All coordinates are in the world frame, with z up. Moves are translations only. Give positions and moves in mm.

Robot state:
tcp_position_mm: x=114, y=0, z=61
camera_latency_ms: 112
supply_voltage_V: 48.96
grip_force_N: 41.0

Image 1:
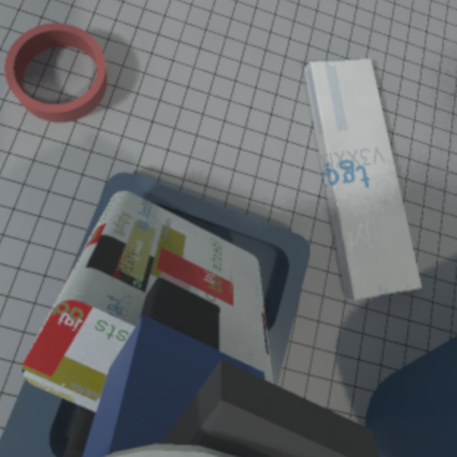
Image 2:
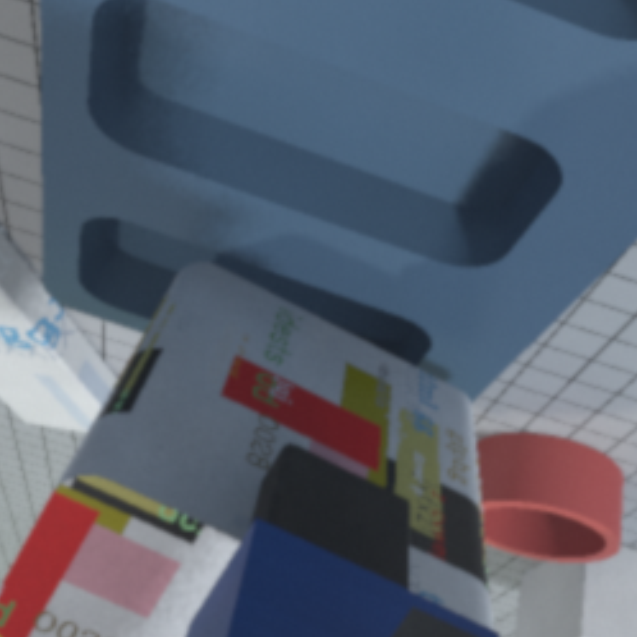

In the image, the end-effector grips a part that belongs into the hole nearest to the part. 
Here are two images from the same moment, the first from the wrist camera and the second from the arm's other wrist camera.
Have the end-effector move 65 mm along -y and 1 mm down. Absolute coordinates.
x=114, y=-65, z=60
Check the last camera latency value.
112 ms
